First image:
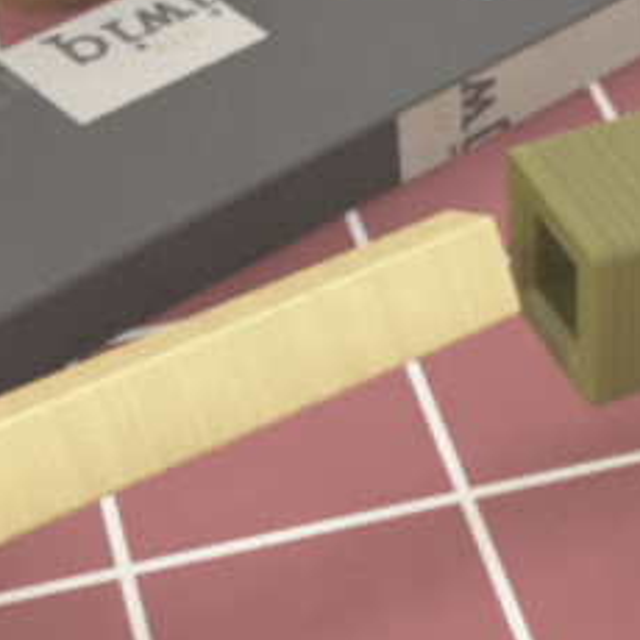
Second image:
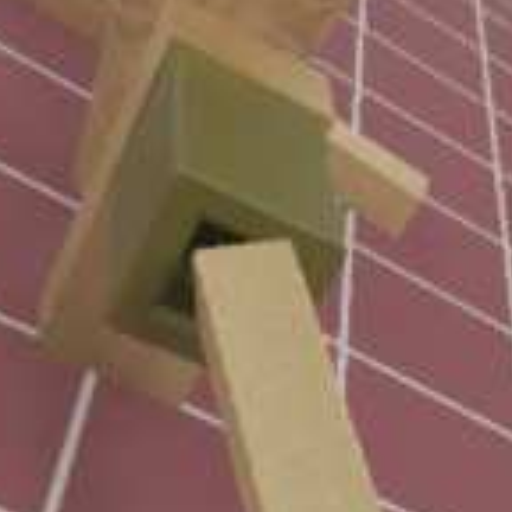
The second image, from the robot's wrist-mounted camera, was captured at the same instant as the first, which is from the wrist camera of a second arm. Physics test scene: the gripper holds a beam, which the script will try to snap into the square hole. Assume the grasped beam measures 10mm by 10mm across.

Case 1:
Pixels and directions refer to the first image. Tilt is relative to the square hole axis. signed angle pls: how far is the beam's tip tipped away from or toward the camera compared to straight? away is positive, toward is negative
+6°

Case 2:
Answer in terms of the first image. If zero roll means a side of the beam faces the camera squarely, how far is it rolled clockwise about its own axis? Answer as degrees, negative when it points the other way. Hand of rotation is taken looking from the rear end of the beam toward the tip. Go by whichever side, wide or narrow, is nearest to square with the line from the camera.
15

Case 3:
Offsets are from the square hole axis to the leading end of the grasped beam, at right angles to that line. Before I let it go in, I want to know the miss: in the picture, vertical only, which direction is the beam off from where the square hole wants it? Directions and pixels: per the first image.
Up

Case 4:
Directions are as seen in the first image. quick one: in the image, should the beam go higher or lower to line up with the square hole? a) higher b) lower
b

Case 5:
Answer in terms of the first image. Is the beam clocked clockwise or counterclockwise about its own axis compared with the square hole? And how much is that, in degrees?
counterclockwise, 29°

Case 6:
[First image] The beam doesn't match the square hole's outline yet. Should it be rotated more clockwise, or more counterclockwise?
It should be rotated more clockwise.

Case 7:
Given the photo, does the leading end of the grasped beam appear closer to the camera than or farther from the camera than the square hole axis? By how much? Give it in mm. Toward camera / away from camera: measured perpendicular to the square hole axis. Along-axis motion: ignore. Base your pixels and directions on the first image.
closer, 2.7 mm

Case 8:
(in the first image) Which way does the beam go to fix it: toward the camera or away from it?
Away from the camera, 2.7 mm.

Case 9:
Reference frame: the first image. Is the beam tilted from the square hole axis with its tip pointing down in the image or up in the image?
up

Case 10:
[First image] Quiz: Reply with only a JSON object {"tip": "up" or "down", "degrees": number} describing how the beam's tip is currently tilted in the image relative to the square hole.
{"tip": "up", "degrees": 6}
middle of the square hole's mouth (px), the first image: (548, 280)
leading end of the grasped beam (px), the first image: (483, 261)
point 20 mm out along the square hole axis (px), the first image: (361, 337)
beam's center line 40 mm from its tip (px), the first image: (110, 422)
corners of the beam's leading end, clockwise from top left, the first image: (445, 210), (492, 216), (522, 314), (475, 304)
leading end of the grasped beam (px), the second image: (244, 288)
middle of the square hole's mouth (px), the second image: (226, 289)
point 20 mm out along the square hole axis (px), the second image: (234, 402)
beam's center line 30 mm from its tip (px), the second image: (304, 493)
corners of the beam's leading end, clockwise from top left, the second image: (191, 251), (291, 238), (293, 323), (199, 336)
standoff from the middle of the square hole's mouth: 6.8 mm
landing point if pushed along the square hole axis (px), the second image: (241, 253)
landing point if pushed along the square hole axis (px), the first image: (546, 242)
